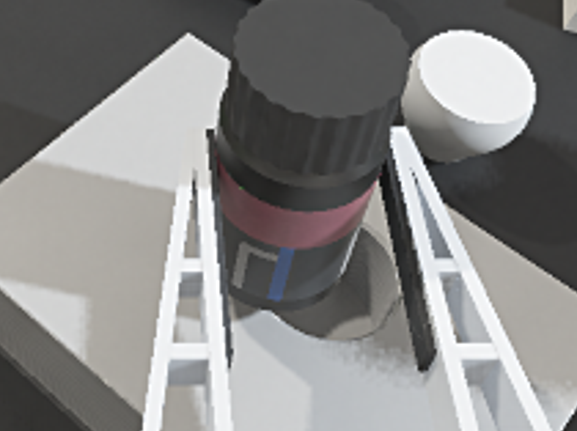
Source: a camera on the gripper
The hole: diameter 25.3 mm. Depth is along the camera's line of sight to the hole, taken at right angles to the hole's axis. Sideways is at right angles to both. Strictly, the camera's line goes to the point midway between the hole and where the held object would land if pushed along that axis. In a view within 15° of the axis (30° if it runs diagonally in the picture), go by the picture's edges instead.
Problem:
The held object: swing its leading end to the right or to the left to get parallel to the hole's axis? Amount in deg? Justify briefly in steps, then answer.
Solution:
Leading end at (271, 253)
50 mm back along its center line: (321, 52)
If it were straight, that would be at (335, 52)
The difference has a component of 13.7 px to the left
At about 7.82 px/mm, that's 13.7 / 7.82 = 1.8 mm
Its rear end leans asin(1.8 / 50) = 2° that way, so its leading end points to the right
Final answer: 2 degrees left

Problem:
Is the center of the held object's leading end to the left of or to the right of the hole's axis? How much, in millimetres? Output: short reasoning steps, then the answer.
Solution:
Leading end at (271, 253), hole at (326, 271)
Gap along the axis ≈ 6.0 mm
Pushed straight in, it lands at (265, 271)
Its miss has a component of 56.6 px to the left
Scale that way ≈ 5.92 px/mm
Offset = 56.6 / 5.92 = 9.6 mm
Final answer: 9.6 mm left

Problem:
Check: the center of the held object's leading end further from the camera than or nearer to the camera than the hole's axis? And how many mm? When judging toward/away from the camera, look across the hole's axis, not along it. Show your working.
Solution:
Leading end at (271, 253), hole at (326, 271)
Gap along the axis ≈ 6.0 mm
Pushed straight in, it lands at (265, 271)
Its miss has a component of 21.6 px nearer to the camera
Scale that way ≈ 4.87 px/mm
Offset = 21.6 / 4.87 = 4.4 mm
Final answer: 4.4 mm nearer

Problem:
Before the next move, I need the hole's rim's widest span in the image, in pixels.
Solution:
150

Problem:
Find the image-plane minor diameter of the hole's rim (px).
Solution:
121

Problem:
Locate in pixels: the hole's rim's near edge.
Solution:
(305, 331)

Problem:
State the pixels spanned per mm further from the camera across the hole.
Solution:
4.8
